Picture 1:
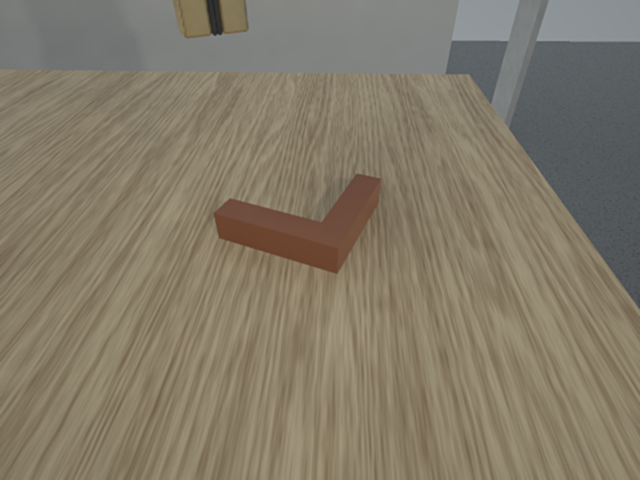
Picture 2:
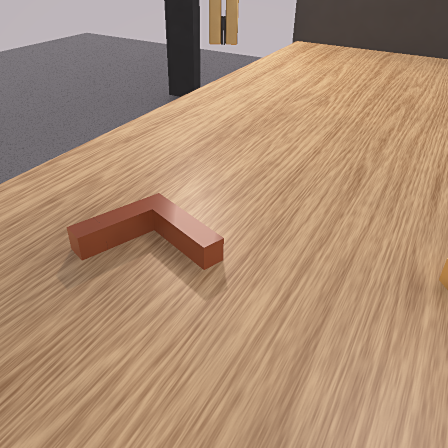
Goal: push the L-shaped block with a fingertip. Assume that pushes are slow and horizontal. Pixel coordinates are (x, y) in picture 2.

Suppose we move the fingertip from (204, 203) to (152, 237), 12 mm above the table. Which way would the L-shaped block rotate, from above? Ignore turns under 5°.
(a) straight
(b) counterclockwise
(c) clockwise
c
